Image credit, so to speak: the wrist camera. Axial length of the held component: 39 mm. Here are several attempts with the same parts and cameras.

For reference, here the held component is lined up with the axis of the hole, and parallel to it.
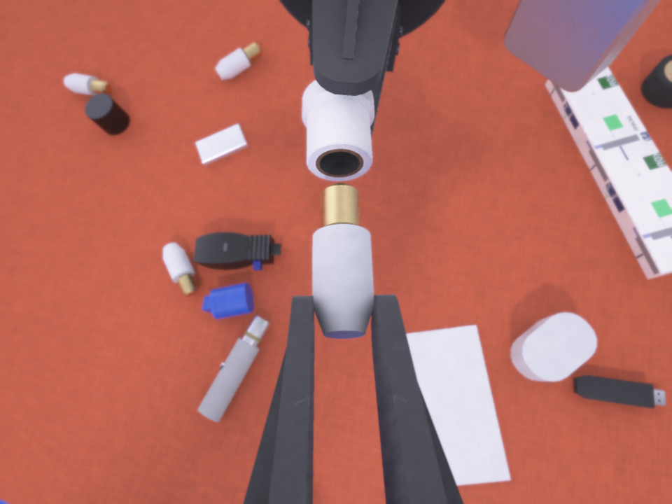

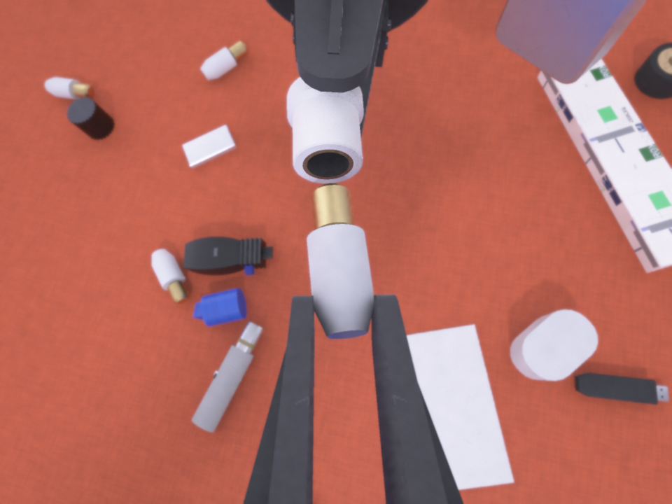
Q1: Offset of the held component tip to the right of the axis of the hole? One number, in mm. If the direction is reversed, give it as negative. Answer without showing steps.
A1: 0.2
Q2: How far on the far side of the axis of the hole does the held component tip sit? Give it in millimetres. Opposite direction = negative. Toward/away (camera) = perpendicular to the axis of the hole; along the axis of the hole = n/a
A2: 4.8
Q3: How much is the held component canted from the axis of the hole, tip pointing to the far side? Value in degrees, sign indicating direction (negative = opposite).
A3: 0
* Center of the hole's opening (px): [328, 165]

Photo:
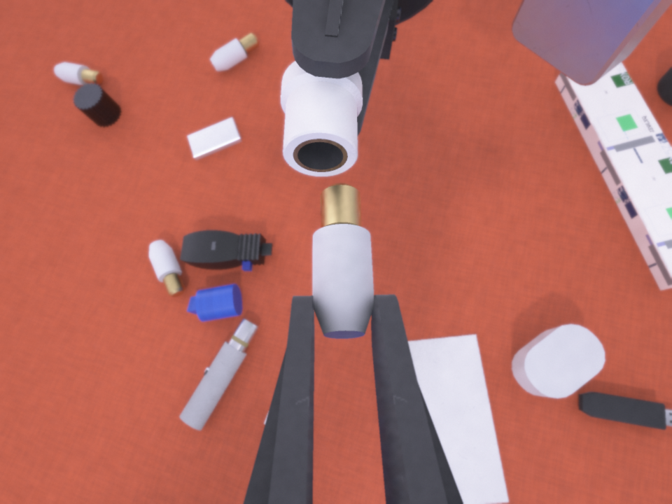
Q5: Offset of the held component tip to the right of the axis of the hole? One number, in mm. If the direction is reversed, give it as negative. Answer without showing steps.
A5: 5.3
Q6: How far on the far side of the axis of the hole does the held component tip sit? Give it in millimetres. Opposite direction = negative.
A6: 12.0
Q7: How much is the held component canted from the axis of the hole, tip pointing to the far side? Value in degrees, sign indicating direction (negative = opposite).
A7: 0
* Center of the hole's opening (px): [320, 156]

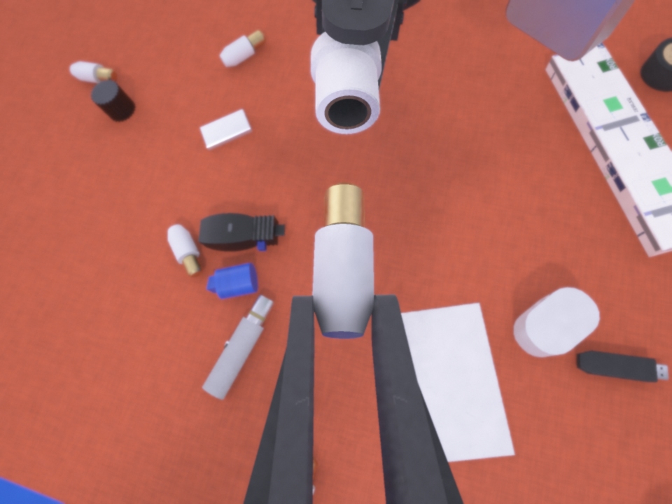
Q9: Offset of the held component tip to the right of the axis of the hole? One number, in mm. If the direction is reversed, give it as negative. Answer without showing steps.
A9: -1.7
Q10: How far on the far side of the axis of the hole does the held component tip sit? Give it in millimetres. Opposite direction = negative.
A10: 3.2
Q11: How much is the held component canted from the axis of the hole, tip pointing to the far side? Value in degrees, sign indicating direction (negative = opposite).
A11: -2
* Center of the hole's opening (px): [347, 113]

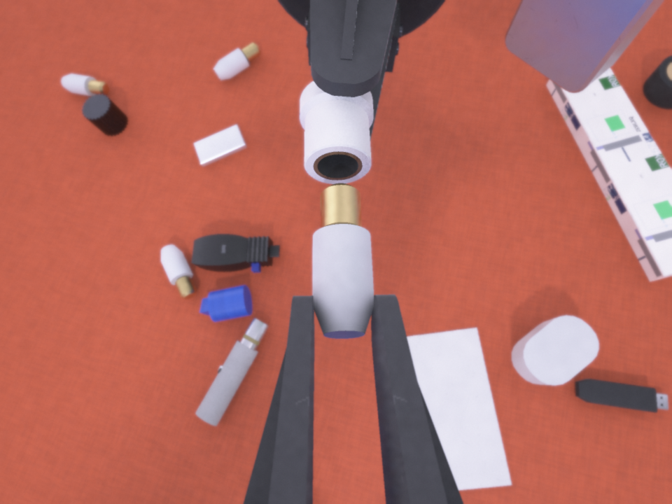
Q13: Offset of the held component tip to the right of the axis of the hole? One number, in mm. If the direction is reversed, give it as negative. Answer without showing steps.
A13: 0.5
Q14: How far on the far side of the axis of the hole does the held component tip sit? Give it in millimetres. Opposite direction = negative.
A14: 1.7
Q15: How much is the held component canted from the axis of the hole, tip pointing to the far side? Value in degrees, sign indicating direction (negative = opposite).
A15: 0
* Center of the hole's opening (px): [337, 166]
